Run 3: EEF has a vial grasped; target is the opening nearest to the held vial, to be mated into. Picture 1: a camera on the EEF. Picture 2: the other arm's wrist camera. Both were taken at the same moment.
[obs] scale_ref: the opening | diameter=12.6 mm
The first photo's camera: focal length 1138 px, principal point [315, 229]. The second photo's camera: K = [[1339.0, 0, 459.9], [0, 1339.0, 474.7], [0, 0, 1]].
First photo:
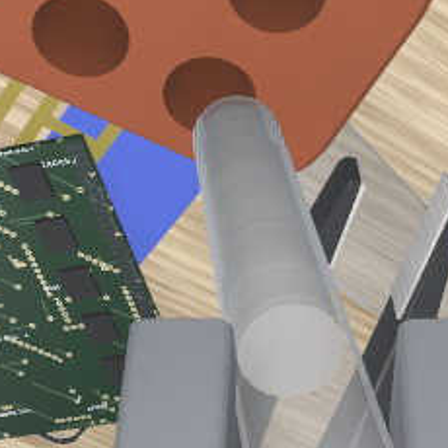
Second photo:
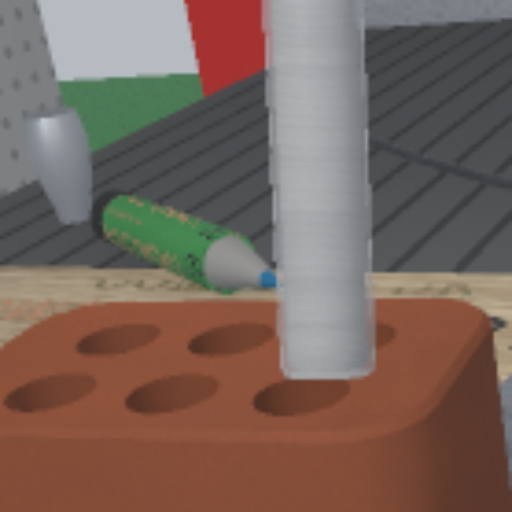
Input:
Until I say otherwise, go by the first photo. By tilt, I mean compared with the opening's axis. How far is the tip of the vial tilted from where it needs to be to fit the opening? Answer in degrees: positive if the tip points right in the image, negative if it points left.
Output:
-7°
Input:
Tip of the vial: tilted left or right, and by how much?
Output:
Left by 7°
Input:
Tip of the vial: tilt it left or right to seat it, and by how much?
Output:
Right by 7°
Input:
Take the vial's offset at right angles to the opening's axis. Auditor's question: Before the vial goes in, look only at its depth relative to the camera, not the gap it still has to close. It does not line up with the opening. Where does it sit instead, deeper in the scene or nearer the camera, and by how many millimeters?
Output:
Deeper in the scene, 3 mm
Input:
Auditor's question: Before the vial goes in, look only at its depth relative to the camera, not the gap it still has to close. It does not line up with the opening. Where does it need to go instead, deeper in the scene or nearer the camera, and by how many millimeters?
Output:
Nearer the camera, 3 mm
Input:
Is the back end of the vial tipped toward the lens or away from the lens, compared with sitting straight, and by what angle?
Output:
Toward the lens, 15°
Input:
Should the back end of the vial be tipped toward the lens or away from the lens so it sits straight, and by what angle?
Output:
Away from the lens, 15°
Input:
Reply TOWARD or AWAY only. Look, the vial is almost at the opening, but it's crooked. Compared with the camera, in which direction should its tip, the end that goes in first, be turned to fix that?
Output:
TOWARD
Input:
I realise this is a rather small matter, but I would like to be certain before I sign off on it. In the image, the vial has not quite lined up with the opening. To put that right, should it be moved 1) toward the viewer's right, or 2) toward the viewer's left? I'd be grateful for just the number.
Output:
2
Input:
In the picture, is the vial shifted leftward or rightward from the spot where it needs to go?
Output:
It's shifted rightward.
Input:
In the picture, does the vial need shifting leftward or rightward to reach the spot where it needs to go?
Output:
It needs shifting leftward.
